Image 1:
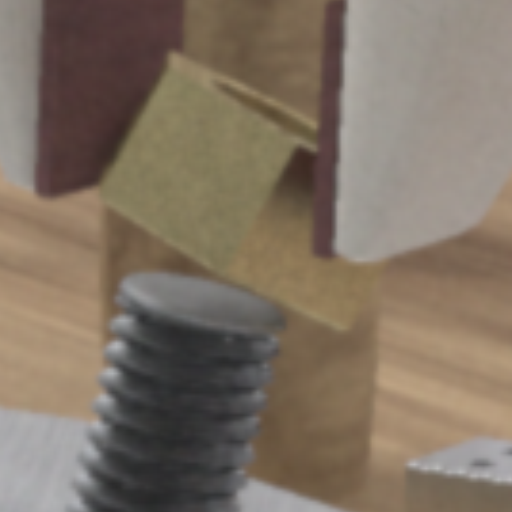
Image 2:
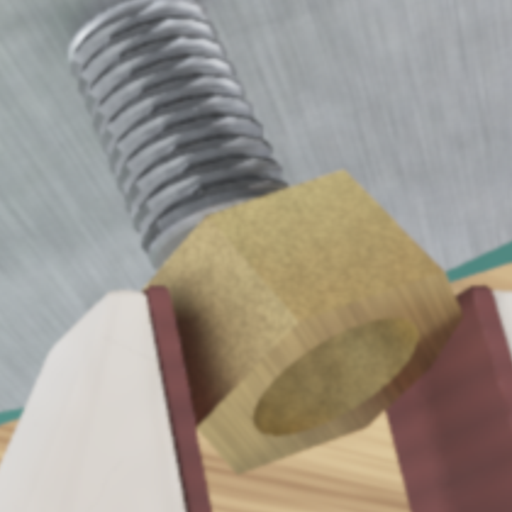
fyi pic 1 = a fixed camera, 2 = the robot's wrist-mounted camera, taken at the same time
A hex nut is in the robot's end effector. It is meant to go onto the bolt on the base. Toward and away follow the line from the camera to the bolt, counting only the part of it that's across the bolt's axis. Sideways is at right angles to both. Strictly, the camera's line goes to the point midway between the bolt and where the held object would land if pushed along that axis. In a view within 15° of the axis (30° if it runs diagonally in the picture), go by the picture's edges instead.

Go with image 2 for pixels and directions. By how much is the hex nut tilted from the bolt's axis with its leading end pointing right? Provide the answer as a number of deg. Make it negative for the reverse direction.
-15
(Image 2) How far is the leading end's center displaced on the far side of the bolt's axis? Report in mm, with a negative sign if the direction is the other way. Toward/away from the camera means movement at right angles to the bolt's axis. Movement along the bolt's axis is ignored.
-0.6
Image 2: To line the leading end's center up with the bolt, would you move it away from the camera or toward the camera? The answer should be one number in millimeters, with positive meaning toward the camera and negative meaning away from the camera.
-0.6
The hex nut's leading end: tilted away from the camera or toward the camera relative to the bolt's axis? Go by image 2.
Away
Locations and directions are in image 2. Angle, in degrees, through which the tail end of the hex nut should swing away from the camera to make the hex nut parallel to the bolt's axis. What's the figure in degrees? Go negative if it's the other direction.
5
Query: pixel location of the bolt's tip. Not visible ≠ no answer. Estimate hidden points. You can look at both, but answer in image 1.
[205, 297]
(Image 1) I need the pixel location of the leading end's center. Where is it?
[221, 255]
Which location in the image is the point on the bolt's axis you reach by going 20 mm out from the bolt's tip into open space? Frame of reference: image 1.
[273, 16]
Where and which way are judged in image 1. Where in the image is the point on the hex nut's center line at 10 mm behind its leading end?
[292, 127]
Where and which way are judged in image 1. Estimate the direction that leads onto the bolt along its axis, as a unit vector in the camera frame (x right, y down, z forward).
[-0.24, 0.96, 0.14]
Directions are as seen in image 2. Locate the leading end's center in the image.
[245, 273]
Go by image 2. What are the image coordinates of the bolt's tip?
[226, 243]
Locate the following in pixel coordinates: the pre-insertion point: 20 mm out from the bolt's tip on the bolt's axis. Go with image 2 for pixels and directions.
[335, 494]
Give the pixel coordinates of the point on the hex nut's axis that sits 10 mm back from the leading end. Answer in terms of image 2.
[333, 376]
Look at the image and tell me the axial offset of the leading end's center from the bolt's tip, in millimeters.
3.0
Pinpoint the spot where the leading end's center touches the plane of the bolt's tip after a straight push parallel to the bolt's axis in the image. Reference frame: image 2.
[230, 238]
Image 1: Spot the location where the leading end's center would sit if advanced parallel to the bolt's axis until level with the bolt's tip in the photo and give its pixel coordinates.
[211, 296]
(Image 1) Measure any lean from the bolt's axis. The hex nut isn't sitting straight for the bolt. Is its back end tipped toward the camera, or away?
Away
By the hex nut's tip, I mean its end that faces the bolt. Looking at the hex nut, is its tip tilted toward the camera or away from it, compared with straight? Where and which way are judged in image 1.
toward
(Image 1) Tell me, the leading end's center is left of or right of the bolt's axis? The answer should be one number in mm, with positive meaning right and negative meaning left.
0.4
